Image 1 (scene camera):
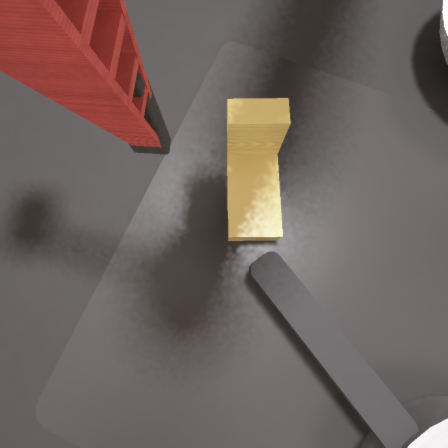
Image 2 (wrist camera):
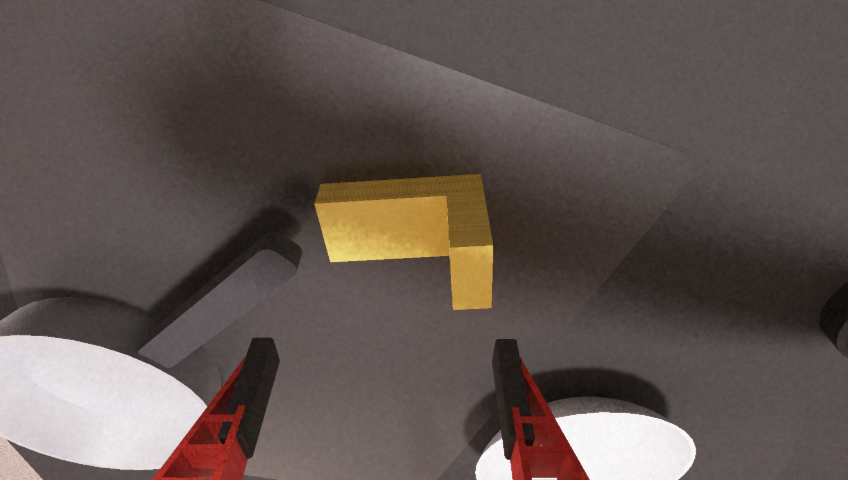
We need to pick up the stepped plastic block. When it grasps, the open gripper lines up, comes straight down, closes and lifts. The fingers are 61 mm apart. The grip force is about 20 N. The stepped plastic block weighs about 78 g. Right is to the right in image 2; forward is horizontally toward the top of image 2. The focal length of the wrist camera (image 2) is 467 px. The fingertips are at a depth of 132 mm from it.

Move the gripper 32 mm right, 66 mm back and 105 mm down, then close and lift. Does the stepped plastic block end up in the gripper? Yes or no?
No

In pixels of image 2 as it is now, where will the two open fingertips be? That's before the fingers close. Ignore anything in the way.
(406, 266) and (518, 267)

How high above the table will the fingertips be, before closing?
20 mm

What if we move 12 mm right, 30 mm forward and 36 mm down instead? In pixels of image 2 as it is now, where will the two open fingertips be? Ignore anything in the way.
(327, 191) and (530, 192)
